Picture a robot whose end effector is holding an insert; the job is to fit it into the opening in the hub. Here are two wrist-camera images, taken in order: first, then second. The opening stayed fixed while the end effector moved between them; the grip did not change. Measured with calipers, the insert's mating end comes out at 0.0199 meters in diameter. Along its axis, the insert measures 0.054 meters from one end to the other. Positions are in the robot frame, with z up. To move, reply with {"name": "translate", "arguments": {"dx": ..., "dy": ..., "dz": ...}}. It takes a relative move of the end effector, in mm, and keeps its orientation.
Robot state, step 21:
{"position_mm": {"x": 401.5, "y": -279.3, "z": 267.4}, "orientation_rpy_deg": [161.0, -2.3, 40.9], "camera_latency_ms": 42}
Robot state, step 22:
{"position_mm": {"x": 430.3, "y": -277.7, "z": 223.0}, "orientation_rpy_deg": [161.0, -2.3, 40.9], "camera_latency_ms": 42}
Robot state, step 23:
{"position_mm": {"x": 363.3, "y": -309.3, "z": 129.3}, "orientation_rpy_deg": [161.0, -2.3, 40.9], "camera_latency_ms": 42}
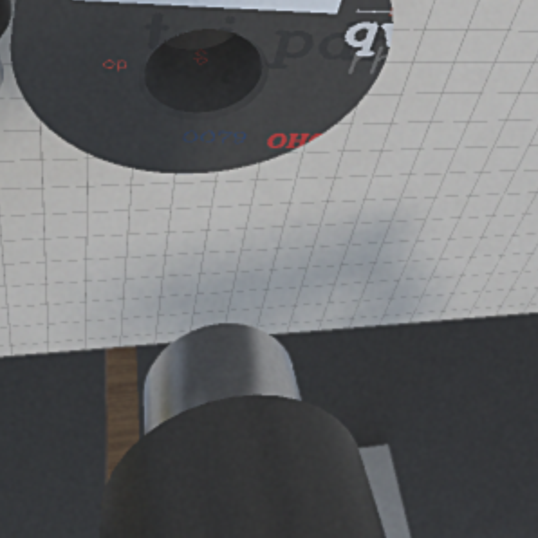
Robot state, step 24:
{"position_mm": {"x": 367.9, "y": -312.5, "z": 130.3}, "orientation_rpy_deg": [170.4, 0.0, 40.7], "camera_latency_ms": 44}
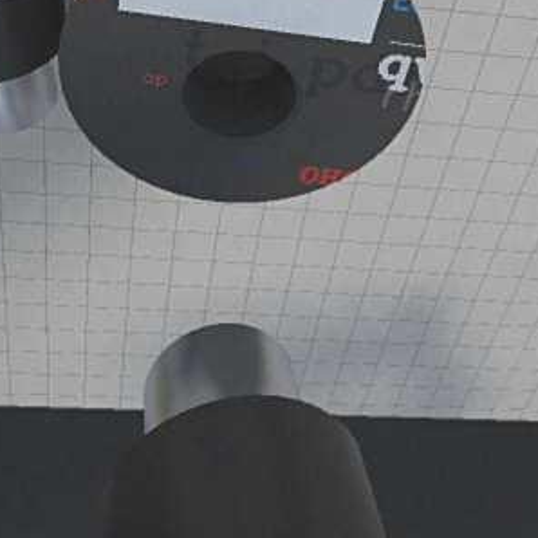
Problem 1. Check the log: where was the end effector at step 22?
{"x": 430.3, "y": -277.7, "z": 223.0}

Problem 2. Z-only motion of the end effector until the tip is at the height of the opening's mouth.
{"name": "translate", "arguments": {"dx": 0.0, "dy": 0.0, "dz": -51.8}}
